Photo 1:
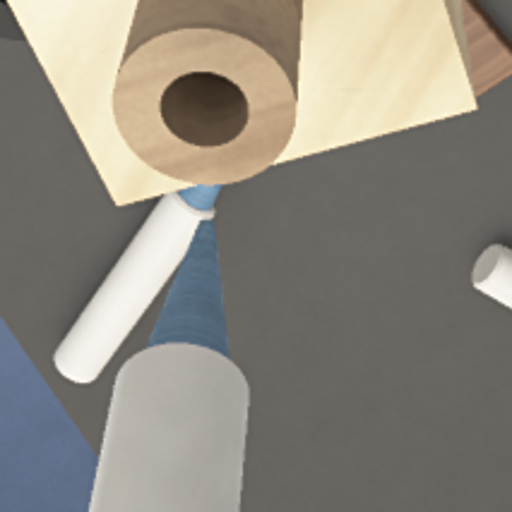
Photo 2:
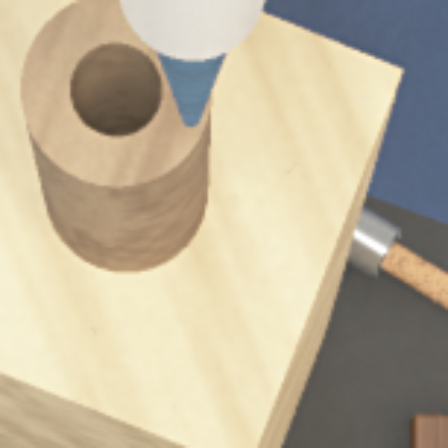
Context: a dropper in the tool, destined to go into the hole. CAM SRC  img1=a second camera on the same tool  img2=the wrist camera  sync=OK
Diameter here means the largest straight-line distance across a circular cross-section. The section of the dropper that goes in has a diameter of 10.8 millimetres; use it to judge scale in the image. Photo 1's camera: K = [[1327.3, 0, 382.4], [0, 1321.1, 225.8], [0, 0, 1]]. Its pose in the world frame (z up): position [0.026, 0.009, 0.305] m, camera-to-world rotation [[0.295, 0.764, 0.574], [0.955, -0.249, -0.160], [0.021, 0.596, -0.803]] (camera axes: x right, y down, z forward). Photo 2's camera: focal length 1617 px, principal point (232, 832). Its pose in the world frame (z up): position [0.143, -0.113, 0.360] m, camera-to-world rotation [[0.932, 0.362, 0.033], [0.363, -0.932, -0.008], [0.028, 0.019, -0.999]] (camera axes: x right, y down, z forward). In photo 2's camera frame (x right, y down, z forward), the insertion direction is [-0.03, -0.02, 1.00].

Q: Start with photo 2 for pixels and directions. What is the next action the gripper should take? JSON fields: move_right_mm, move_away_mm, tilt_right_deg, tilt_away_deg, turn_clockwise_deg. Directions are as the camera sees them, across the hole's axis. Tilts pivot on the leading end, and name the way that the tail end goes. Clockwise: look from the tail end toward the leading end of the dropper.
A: {"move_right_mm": -8.7, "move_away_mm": 7.5, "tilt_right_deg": 0, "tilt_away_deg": 0, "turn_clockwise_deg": 0}
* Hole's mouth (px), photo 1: (204, 109)
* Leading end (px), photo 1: (206, 225)
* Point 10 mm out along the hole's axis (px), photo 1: (197, 153)
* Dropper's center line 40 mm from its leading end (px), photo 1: (172, 458)
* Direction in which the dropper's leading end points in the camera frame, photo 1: [-0.02, -0.60, 0.80]
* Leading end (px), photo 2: (191, 118)
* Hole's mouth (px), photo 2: (116, 89)
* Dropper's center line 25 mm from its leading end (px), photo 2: (191, 12)
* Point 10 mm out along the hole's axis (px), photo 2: (112, 51)
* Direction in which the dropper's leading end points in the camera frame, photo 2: [-0.03, -0.02, 1.00]
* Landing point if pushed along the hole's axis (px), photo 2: (191, 149)
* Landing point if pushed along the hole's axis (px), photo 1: (212, 184)
